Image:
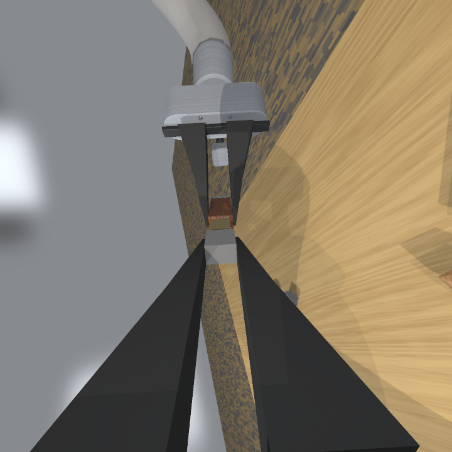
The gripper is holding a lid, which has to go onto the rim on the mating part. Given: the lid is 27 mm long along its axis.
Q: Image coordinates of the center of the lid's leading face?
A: [220, 237]

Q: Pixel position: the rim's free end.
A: [220, 233]

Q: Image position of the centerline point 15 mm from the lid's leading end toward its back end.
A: [220, 246]

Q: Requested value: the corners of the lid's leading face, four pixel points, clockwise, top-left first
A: [206, 230], [233, 228], [234, 245], [208, 246]

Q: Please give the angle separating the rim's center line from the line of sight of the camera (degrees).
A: 25

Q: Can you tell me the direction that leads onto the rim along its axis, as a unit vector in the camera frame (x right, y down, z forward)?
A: [-0.02, -0.39, 0.92]

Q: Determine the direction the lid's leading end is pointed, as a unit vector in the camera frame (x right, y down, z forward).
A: [-0.02, -0.39, 0.92]

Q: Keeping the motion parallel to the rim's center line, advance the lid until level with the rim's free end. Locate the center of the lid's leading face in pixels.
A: [220, 233]

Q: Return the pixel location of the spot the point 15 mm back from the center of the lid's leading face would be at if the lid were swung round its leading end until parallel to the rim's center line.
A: [220, 246]

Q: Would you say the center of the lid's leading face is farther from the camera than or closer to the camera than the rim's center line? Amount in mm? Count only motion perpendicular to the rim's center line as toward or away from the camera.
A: 0.0 mm

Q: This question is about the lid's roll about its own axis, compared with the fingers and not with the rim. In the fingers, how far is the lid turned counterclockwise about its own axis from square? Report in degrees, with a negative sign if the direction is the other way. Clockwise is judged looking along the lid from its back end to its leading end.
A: 0

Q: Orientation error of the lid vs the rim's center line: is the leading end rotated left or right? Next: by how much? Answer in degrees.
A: 0°

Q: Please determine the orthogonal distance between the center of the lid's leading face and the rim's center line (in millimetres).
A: 0.0
